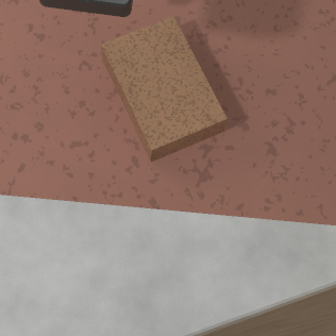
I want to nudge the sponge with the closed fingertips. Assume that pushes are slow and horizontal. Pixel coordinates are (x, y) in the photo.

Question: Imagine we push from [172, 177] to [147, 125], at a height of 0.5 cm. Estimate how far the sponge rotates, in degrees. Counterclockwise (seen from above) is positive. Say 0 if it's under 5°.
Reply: -18
